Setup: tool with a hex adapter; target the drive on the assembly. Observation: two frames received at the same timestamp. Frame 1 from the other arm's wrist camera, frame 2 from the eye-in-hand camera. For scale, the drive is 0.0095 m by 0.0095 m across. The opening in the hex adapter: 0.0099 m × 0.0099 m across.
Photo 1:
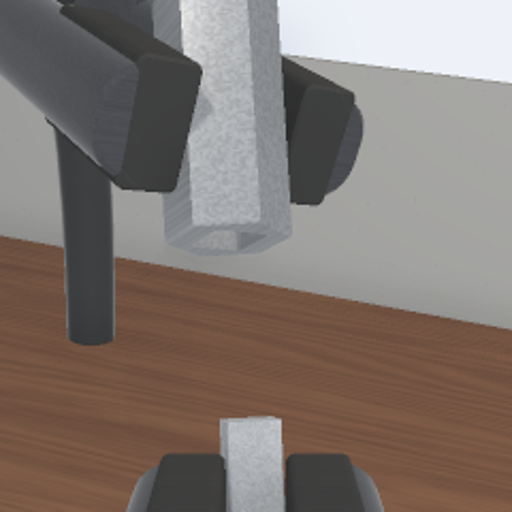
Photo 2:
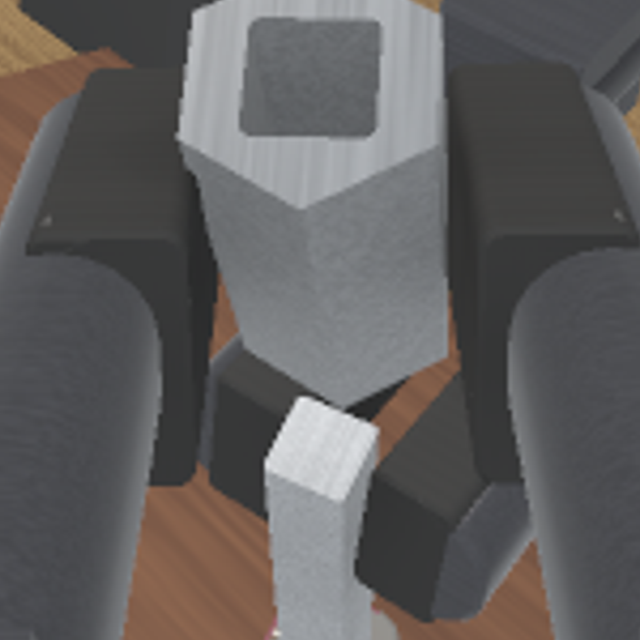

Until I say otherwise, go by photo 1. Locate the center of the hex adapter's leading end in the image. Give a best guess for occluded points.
(228, 240)
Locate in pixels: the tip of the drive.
(249, 419)
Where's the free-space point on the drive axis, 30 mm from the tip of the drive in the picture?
(242, 243)
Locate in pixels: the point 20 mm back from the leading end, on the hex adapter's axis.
(222, 124)
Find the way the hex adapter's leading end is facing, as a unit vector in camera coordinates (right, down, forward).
[0.06, 1.00, -0.06]
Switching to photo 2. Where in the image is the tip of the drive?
(320, 447)
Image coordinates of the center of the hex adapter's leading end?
(349, 299)
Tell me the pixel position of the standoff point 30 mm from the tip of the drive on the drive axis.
(317, 306)
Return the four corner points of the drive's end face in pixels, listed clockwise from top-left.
(299, 393), (379, 427), (342, 503), (261, 467)
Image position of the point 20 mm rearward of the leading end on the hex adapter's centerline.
(333, 206)
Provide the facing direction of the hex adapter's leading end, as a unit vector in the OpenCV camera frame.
[0.09, 0.51, 0.85]
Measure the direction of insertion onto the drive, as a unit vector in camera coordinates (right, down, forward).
[0.02, 0.62, 0.78]
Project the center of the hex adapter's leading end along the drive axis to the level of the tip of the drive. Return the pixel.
(349, 442)
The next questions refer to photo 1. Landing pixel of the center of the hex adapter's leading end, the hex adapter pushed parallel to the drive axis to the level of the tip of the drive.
(236, 420)
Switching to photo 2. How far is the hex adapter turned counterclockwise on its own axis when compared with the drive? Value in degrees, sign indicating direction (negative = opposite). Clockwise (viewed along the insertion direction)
21
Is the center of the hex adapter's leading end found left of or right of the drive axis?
Right
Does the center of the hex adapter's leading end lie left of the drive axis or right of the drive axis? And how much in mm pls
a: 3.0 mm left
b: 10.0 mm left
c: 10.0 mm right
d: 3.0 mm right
d
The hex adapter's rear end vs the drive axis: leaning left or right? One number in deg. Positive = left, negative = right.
4
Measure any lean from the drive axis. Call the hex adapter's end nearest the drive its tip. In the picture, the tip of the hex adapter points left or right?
right
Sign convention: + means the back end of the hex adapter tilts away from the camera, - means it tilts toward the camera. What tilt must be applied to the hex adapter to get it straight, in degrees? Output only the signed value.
+7
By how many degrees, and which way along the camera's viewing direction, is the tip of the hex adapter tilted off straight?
7° away from the camera
